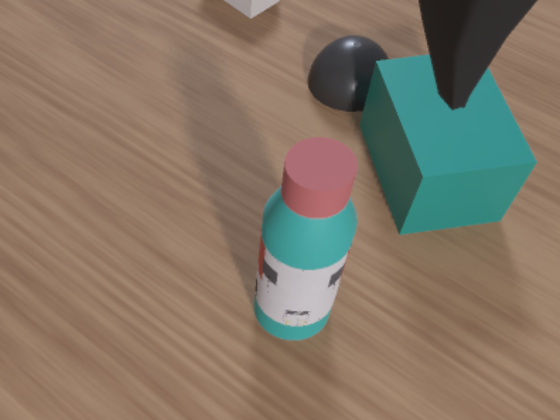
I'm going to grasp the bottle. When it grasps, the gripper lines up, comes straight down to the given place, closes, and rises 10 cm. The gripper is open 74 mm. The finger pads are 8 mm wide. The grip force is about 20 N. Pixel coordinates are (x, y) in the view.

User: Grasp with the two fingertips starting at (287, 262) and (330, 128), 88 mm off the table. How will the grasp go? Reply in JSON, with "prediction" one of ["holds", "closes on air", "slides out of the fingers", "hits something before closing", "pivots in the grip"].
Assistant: {"prediction": "holds"}
